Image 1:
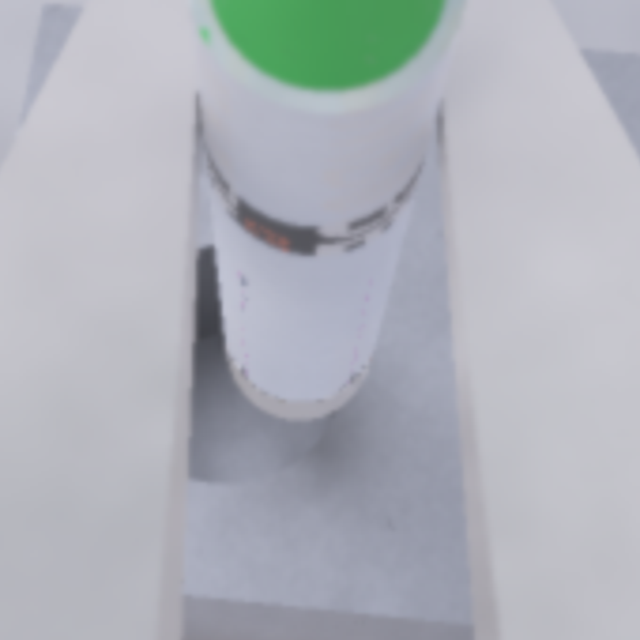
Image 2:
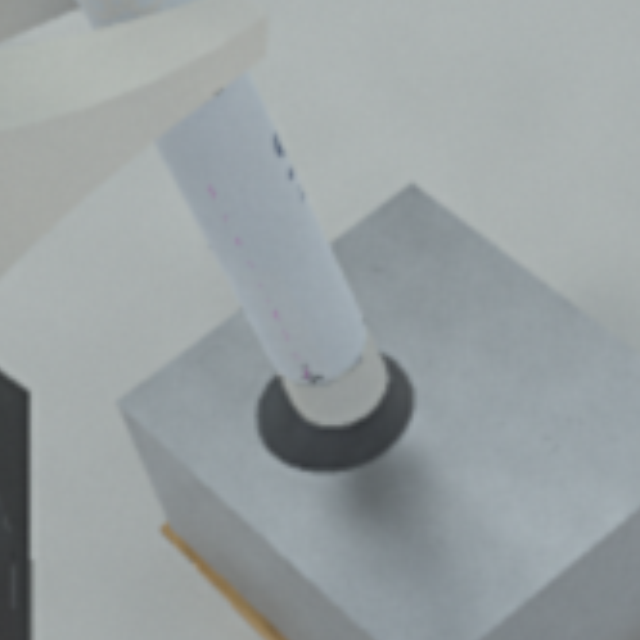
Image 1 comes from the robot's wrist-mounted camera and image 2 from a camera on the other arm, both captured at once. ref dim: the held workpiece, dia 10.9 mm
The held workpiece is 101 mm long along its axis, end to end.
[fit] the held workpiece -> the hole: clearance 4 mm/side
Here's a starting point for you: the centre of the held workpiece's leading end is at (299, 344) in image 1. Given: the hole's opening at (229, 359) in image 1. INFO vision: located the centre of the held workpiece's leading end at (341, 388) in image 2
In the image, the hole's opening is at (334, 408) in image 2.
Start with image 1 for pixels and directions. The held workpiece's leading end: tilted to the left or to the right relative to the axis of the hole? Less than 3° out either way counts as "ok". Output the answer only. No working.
ok
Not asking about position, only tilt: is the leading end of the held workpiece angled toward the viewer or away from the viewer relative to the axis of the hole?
Away
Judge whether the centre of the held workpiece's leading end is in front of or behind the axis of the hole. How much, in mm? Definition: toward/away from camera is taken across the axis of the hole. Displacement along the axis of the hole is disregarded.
3 mm in front
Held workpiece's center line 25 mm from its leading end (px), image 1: (304, 276)
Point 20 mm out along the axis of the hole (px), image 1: (217, 274)
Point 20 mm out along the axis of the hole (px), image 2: (300, 297)
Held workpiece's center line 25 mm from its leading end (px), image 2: (278, 263)
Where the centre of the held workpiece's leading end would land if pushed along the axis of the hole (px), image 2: (357, 442)
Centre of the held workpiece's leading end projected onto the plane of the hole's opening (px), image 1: (301, 384)
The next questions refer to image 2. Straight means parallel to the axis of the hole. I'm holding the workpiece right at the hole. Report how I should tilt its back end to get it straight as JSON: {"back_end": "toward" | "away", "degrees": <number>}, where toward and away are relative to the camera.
{"back_end": "away", "degrees": 5}
